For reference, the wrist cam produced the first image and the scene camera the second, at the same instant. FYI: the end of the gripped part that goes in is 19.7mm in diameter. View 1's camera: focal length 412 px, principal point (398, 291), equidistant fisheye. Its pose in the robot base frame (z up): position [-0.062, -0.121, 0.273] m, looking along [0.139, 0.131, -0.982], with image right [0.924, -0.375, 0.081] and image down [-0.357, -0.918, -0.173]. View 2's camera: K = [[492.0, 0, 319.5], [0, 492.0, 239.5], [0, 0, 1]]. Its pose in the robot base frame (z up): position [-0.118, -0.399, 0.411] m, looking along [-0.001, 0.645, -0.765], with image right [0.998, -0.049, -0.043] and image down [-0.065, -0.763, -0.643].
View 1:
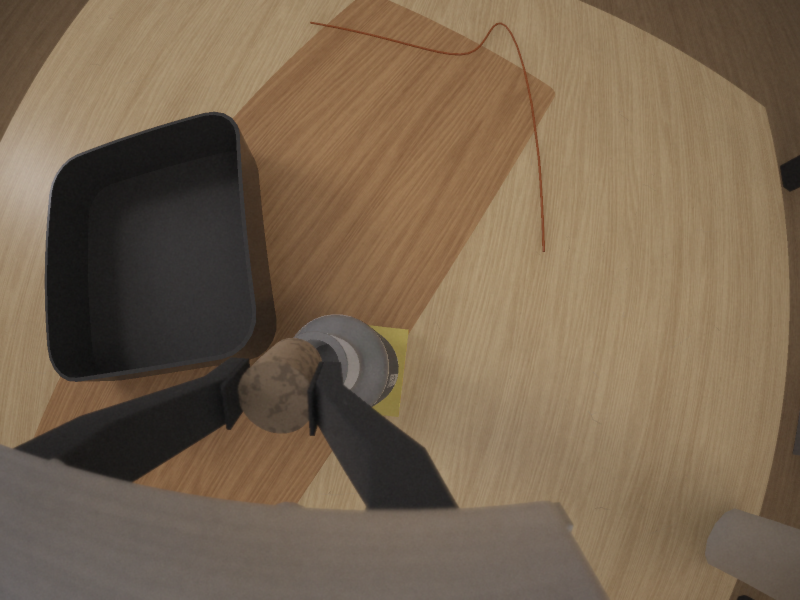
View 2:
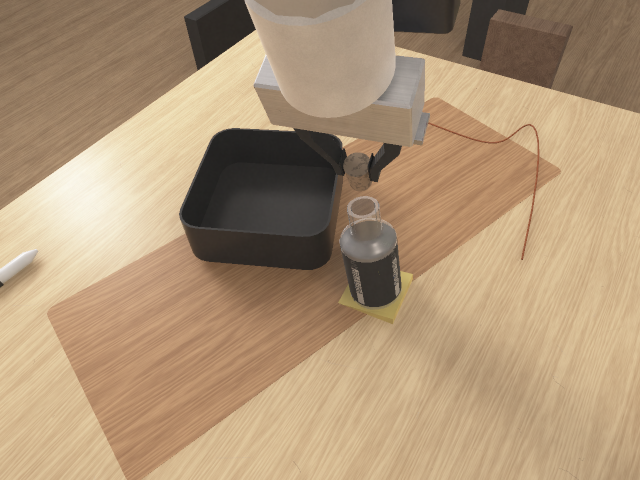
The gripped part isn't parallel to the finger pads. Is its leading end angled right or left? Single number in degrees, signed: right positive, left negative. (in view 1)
0
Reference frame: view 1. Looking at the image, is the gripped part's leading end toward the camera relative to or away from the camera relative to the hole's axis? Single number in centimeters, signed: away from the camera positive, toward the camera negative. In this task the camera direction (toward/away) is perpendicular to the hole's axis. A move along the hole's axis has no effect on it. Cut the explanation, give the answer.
-0.2
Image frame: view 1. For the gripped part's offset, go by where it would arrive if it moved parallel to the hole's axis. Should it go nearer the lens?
No
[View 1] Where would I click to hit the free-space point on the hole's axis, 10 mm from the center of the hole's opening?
(306, 365)
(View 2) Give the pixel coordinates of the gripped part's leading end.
(360, 181)
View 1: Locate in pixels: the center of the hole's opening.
(313, 366)
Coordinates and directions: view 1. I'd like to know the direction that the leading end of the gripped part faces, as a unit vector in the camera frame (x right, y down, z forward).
[-0.04, -0.17, 0.98]
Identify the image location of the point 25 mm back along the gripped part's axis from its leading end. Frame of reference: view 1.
(276, 396)
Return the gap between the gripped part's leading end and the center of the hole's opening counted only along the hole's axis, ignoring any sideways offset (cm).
2.8 cm
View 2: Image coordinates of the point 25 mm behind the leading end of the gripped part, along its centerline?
(357, 165)
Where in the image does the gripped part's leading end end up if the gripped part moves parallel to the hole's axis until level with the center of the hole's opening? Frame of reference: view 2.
(364, 206)
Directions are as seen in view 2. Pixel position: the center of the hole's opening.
(362, 206)
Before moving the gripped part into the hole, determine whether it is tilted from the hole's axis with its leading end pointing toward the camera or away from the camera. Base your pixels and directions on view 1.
Away
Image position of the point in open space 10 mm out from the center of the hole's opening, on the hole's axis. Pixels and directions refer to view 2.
(361, 197)
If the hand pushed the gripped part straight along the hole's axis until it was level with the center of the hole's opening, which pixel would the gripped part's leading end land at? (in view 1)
(317, 366)
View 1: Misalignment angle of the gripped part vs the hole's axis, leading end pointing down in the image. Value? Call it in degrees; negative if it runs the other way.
-21
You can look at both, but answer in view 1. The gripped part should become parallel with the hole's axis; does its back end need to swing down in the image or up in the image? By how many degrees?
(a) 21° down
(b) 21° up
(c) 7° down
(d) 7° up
b
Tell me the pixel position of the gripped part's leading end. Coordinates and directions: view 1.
(294, 364)
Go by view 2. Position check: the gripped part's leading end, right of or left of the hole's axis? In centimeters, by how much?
Right, 0.1 cm
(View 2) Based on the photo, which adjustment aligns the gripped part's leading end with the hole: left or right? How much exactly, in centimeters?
Left, 0.1 cm
